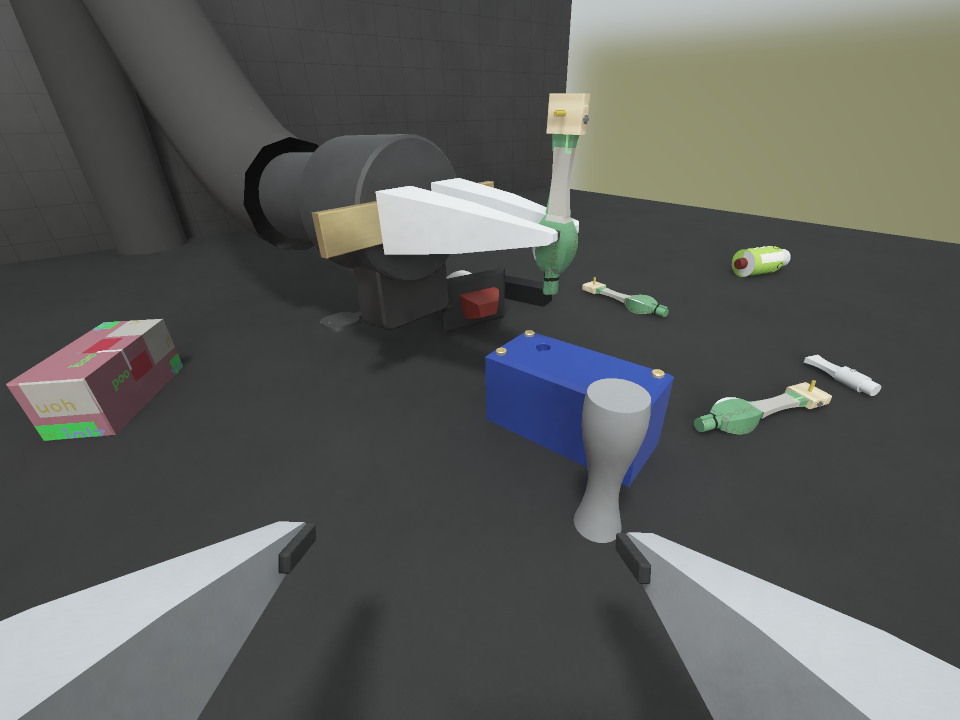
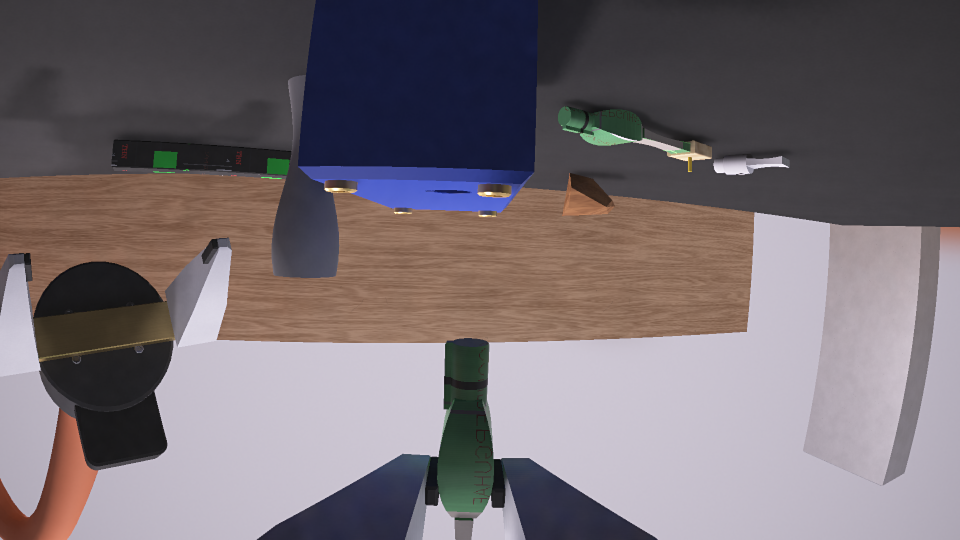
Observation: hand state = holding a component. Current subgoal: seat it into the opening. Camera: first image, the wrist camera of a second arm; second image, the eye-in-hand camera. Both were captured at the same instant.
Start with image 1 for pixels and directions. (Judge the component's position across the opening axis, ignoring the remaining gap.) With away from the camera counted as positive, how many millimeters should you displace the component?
-4 mm
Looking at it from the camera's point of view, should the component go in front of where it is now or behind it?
front
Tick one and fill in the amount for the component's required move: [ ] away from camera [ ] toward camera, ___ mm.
Toward camera, 4 mm
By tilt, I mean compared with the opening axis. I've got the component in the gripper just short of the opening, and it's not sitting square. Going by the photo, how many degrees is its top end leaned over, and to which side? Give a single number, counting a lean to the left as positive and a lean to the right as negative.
-2.0°
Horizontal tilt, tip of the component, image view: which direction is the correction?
Right
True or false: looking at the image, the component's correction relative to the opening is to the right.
False
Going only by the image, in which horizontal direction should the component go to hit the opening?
Leftward
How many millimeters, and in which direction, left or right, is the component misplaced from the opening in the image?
2 mm, right
